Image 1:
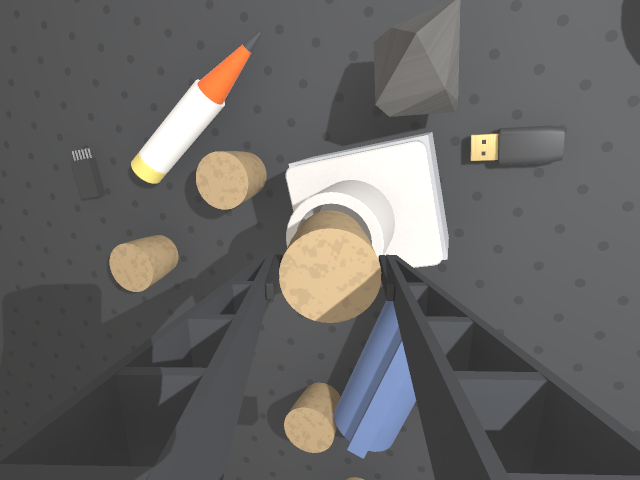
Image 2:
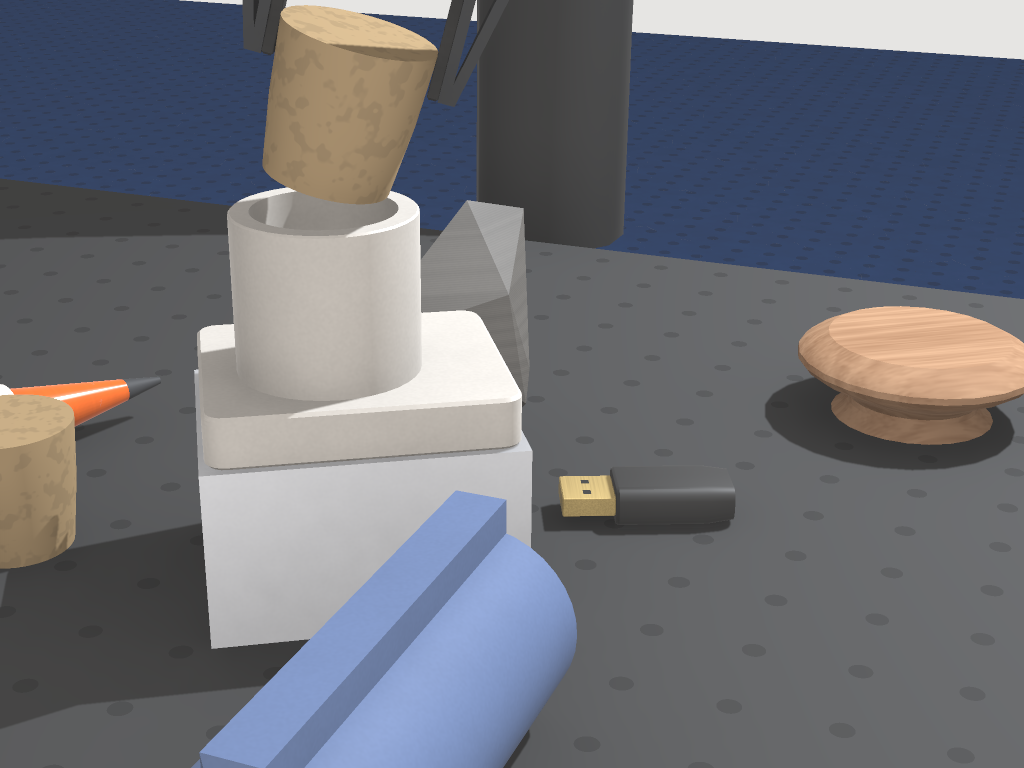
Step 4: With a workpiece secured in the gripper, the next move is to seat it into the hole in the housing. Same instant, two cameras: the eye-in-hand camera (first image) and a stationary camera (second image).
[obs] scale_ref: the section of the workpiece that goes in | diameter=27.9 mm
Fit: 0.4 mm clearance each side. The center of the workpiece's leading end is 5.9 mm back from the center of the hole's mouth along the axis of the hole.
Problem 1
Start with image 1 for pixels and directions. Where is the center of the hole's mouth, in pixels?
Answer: (333, 242)

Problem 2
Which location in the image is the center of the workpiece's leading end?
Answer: (330, 244)

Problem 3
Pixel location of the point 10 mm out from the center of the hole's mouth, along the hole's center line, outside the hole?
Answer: (325, 250)

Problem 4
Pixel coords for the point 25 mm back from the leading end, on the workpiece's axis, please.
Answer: (330, 272)

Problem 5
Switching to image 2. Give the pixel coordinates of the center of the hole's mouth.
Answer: (323, 208)

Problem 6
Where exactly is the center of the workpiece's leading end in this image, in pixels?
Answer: (326, 177)

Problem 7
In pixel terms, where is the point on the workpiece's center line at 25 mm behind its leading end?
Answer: (355, 52)

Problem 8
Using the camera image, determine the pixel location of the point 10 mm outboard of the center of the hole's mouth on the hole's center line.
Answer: (321, 157)

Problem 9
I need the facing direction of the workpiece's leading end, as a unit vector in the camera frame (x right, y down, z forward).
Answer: [-0.27, 0.87, 0.41]

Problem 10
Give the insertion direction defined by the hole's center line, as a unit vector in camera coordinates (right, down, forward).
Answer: [-0.01, 0.93, 0.38]

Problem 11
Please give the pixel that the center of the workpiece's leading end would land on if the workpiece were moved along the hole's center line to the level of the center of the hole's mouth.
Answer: (327, 207)

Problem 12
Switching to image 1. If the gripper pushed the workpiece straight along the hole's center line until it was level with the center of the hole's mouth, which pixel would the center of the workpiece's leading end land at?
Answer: (334, 240)

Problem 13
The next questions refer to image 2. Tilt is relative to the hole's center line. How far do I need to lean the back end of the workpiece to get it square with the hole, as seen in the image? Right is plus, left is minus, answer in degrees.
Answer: -15°

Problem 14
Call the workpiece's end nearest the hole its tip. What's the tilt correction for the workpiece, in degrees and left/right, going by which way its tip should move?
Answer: 15° right

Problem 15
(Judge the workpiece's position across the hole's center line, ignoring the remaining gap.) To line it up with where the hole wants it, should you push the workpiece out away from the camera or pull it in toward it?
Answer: Pull in

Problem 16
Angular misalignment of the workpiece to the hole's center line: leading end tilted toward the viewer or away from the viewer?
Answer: away

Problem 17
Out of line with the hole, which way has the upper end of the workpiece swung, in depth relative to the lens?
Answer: Toward the lens

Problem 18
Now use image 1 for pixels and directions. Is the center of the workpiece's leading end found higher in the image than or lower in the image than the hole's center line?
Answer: higher

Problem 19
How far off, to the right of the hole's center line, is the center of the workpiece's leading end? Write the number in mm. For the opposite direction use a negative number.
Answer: 0.6
